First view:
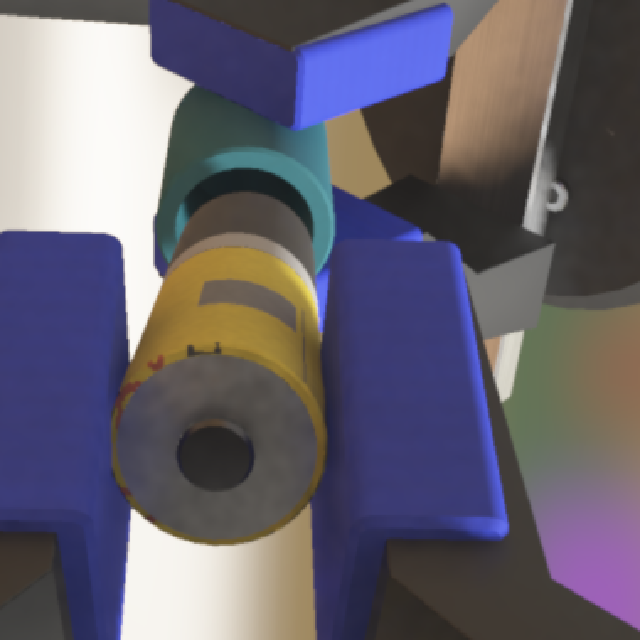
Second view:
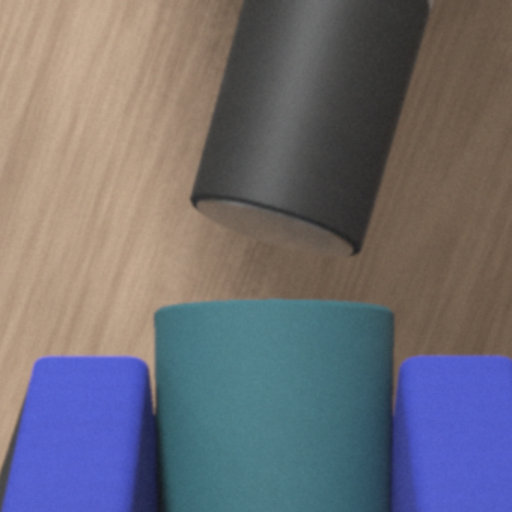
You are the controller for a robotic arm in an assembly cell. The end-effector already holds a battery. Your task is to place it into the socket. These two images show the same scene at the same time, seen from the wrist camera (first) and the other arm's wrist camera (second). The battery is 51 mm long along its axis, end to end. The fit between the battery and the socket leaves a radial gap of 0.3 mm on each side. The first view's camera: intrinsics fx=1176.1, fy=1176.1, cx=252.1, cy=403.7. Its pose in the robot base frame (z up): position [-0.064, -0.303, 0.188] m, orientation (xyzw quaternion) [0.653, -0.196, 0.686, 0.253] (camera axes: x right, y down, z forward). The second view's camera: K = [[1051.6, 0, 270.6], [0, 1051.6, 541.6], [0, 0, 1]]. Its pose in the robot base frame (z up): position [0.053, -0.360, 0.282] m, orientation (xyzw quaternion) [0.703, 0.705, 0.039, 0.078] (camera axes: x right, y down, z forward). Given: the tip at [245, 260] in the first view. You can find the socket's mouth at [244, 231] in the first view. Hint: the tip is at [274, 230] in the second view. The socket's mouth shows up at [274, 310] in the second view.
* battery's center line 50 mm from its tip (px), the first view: [216, 449]
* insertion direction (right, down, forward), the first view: [0.01, -0.60, 0.80]
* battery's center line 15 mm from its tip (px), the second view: [327, 42]
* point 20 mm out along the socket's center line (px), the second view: [274, 50]
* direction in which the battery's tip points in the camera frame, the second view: [-0.27, 0.96, 0.10]
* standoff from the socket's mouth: 6.2 mm
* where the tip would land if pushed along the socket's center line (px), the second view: [274, 310]
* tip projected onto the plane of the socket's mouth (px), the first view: [246, 231]
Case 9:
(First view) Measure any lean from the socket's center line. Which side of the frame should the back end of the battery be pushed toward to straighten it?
Right
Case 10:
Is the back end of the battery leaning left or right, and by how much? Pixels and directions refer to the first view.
Left, 2°
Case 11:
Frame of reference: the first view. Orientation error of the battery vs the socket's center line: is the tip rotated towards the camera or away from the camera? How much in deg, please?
away, 16°
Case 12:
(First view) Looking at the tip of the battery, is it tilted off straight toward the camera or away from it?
Away
